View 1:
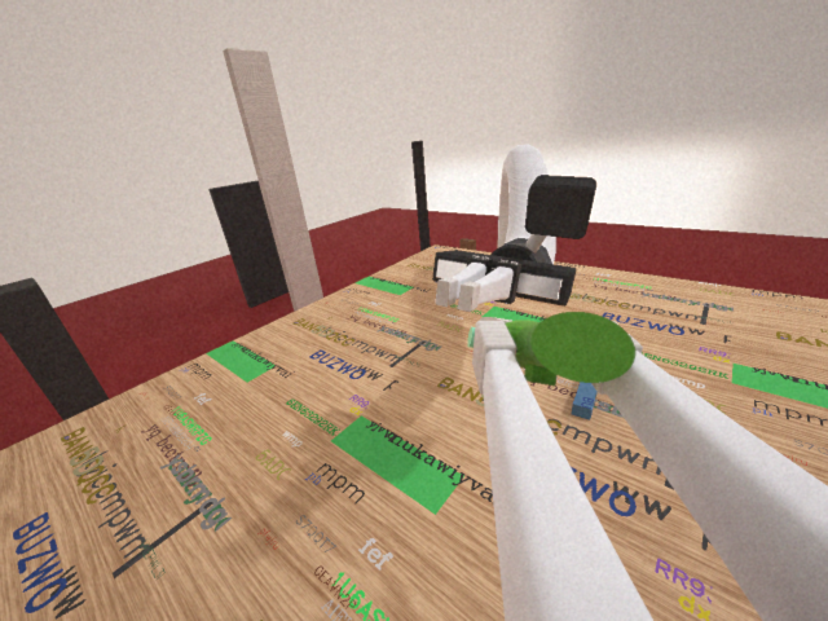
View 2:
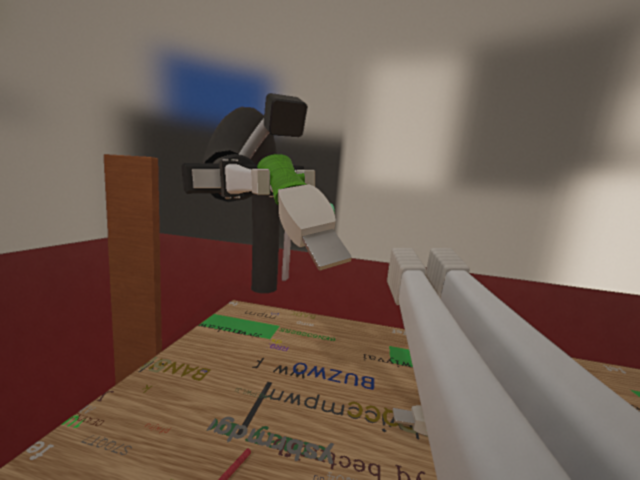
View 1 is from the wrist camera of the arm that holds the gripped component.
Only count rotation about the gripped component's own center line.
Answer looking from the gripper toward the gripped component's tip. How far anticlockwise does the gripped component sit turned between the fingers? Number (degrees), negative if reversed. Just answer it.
-9
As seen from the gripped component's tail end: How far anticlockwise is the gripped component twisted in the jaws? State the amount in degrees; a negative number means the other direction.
-9
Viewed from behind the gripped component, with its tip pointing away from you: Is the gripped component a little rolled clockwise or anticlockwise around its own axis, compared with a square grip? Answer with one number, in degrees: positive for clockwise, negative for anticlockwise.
+9
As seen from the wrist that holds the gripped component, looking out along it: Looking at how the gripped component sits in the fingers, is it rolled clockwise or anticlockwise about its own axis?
clockwise
